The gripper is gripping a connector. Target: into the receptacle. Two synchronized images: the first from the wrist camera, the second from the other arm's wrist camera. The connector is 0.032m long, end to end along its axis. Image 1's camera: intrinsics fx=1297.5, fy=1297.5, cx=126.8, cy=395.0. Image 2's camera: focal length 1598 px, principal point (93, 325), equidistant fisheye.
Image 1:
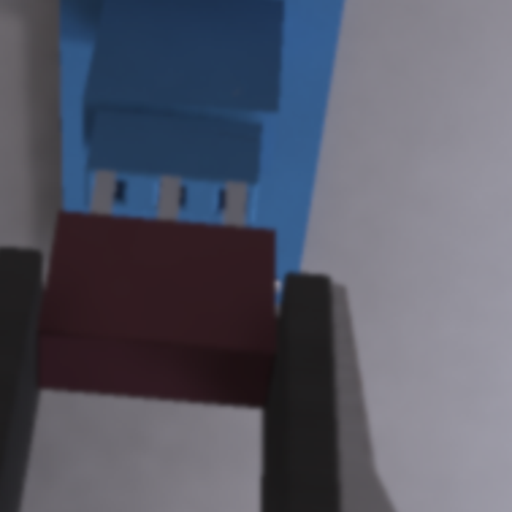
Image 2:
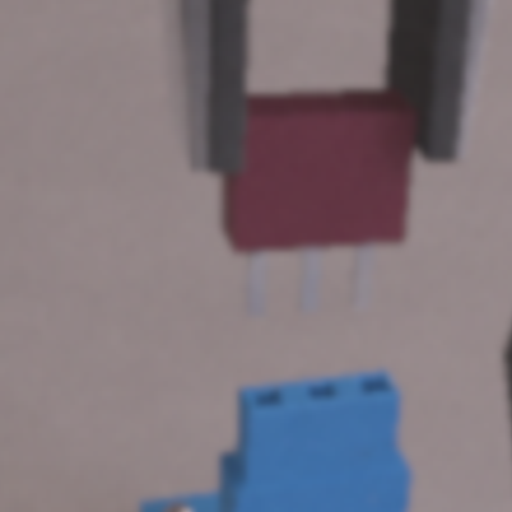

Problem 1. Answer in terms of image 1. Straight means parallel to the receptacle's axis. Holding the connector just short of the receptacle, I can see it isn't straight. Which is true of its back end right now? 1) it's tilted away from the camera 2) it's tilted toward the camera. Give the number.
2
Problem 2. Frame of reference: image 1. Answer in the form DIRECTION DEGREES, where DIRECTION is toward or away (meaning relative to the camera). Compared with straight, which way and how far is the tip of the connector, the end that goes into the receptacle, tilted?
away 2
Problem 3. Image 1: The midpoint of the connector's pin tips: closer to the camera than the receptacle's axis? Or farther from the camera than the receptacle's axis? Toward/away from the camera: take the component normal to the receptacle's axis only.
Closer
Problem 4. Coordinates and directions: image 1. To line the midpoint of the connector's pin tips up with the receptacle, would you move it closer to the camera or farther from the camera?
Farther
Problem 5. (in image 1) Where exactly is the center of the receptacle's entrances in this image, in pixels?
(170, 196)
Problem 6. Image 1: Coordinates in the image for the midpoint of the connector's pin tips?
(170, 184)
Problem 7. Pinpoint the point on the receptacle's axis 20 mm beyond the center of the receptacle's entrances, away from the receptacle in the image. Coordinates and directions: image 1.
(156, 301)
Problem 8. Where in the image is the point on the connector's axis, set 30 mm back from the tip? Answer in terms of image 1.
(154, 357)
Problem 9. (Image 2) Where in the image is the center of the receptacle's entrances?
(319, 390)
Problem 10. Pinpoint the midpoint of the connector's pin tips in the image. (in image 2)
(307, 308)
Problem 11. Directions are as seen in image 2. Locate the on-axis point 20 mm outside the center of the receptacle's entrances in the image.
(326, 268)
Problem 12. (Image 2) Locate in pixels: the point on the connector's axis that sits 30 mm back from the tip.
(319, 117)
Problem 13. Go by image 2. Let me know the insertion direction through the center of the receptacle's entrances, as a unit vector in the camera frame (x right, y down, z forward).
[0.03, 0.85, 0.52]
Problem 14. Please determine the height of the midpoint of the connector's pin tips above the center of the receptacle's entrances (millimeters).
8.4 mm
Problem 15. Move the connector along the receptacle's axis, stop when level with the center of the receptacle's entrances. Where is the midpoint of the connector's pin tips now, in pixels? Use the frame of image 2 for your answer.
(305, 357)
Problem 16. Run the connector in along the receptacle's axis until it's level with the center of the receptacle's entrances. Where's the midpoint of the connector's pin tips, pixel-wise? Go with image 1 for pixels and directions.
(176, 142)
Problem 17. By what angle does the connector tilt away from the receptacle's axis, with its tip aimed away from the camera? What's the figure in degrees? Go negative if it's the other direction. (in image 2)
-2
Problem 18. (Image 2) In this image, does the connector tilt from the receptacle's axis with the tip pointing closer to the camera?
Yes
